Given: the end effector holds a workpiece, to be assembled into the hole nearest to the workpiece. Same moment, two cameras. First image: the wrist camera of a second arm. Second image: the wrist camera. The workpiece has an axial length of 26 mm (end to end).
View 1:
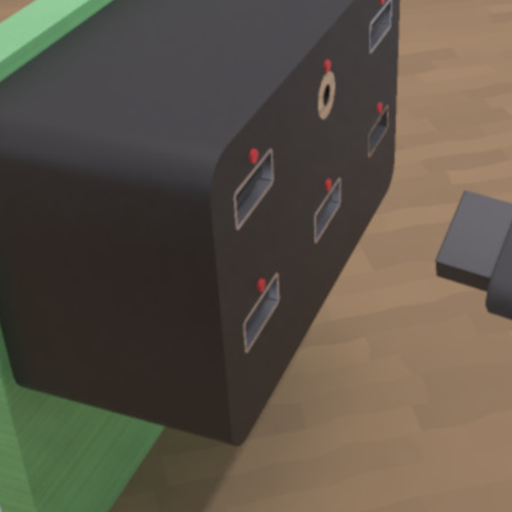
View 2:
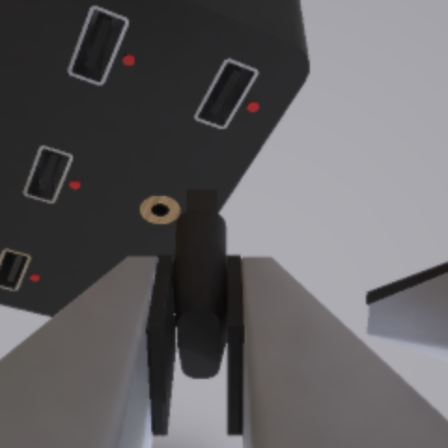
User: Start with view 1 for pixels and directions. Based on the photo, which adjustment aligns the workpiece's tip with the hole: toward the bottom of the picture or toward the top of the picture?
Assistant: Up

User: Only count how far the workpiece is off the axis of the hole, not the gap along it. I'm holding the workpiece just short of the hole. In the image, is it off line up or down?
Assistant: down

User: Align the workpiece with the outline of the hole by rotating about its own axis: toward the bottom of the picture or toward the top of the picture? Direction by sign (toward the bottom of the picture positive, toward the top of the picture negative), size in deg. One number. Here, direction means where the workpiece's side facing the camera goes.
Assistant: -25

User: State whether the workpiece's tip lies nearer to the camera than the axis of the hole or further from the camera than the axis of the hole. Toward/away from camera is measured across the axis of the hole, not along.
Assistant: Further

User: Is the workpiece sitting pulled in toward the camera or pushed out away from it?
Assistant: Pushed out away from the camera, 4.5 mm.

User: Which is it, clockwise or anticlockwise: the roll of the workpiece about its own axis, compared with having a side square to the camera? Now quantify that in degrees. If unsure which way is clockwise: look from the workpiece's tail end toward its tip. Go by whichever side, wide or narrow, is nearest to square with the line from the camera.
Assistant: Clockwise, 28°

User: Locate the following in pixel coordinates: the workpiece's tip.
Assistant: (449, 232)

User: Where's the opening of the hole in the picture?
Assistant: (254, 188)

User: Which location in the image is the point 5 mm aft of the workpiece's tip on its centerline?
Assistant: (483, 242)

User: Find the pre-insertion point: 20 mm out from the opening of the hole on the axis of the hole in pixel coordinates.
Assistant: (385, 212)

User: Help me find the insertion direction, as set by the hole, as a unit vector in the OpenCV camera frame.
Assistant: [-0.94, -0.18, 0.30]

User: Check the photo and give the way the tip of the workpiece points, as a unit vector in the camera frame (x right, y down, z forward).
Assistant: [-0.91, -0.28, 0.32]

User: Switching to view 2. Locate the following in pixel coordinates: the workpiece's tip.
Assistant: (203, 219)

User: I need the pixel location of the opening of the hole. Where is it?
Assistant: (225, 95)

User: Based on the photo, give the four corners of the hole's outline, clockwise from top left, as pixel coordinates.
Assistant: (227, 61), (255, 72), (223, 127), (196, 117)

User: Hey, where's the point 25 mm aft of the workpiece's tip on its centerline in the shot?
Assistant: (200, 341)

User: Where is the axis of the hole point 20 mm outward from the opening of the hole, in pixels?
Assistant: (229, 174)

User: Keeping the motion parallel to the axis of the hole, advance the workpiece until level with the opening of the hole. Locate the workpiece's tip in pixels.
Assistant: (200, 101)

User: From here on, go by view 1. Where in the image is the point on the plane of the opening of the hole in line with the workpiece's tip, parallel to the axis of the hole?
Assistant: (263, 196)

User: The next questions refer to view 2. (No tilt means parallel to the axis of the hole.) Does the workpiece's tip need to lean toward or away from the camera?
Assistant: It needs to lean toward the camera.

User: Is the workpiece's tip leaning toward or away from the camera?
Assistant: It's leaning away from the camera.
